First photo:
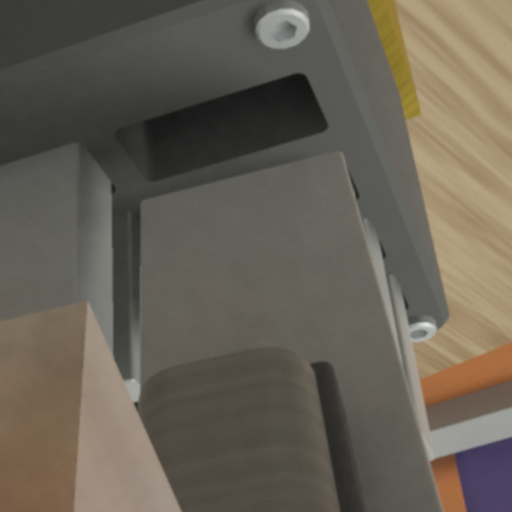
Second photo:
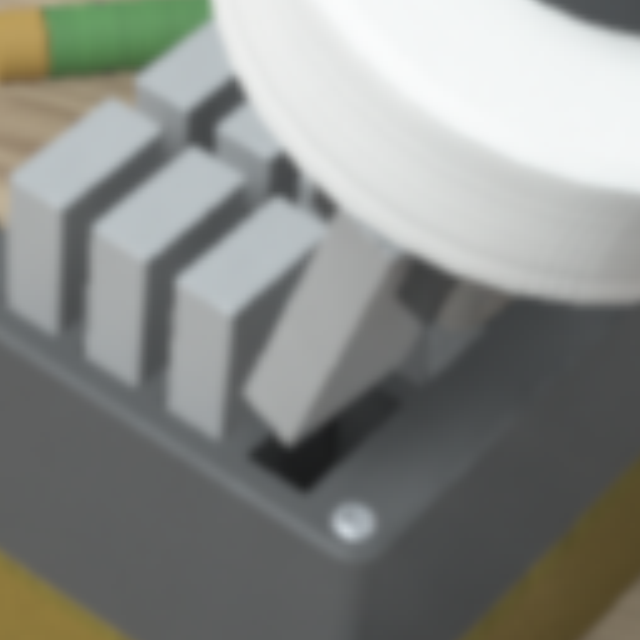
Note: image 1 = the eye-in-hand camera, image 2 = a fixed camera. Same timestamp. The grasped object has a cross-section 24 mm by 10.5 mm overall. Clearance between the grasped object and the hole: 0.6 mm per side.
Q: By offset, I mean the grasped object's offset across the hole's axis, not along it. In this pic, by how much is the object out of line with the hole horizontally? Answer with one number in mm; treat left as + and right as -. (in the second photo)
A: +1.3 mm
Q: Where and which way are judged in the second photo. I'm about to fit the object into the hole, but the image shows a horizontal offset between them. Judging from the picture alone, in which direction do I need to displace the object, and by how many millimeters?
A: Right, 1.3 mm.
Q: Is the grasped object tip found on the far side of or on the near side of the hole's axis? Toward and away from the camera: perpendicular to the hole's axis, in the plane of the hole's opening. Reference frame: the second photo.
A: near side
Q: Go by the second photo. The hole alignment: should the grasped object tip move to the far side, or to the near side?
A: far side
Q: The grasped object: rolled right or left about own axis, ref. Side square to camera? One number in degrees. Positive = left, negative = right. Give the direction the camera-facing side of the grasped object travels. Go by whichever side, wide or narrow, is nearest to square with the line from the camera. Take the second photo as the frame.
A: 21
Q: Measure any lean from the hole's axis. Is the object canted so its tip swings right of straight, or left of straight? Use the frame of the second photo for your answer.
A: Left
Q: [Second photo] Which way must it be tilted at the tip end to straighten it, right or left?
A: right
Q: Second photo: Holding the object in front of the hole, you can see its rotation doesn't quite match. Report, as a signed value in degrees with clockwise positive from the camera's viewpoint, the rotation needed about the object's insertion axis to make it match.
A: -7 degrees
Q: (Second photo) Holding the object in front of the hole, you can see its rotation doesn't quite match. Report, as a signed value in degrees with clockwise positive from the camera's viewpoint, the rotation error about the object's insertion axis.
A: +7 degrees
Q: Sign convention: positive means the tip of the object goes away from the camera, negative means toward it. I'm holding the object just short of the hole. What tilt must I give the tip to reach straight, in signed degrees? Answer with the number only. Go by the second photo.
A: -14
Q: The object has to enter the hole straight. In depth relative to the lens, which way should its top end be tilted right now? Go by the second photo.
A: Away from the lens
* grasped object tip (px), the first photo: [249, 210]
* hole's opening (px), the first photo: [221, 130]
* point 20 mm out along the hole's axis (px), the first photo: [233, 261]
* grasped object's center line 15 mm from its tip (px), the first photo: [260, 291]
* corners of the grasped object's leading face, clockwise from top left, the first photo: [139, 200], [341, 148], [358, 220], [164, 267]
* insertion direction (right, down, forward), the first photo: [-0.03, -0.82, 0.58]
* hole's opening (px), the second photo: [325, 429]
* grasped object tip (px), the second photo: [323, 376]
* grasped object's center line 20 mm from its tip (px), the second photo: [360, 311]
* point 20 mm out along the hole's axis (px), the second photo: [338, 336]
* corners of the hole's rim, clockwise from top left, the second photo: [243, 456], [344, 365], [406, 402], [305, 496]
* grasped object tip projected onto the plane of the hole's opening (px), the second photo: [315, 438]
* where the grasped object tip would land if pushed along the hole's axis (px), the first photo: [240, 124]
